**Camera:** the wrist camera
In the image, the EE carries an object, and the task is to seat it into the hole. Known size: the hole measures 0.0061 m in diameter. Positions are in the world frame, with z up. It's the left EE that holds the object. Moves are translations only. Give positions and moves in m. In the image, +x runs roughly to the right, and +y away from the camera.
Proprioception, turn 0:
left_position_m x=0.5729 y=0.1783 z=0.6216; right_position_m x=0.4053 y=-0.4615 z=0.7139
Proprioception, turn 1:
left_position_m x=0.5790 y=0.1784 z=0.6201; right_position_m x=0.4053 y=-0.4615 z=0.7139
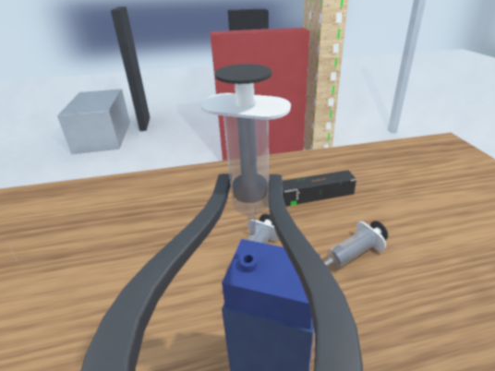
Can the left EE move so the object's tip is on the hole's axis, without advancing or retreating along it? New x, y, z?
x=0.5761 y=0.1727 z=0.6201
